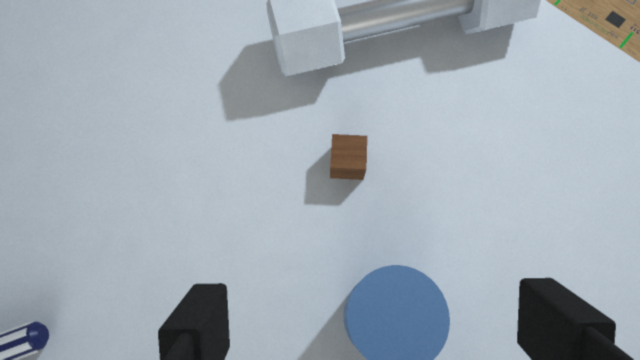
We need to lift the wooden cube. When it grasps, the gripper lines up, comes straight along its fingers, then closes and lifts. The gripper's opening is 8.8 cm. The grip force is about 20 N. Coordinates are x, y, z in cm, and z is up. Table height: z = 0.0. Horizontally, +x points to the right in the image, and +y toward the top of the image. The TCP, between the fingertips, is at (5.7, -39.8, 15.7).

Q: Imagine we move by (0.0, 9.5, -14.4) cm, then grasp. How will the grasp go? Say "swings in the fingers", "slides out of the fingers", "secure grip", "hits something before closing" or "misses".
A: secure grip

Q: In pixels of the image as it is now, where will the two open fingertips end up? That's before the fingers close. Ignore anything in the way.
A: (282, 169) and (412, 167)

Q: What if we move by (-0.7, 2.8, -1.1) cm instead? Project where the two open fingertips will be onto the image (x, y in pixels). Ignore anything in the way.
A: (220, 231) and (473, 227)

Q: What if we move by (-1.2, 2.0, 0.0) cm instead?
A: (195, 252) and (471, 247)

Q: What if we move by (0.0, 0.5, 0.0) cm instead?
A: (229, 300) and (515, 295)

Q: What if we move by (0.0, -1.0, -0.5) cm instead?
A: (230, 349) and (514, 345)

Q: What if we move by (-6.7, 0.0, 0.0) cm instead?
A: (12, 316) and (298, 311)

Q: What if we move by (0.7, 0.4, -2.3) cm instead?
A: (262, 305) and (509, 301)

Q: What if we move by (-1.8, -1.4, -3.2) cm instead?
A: (197, 356) and (438, 352)
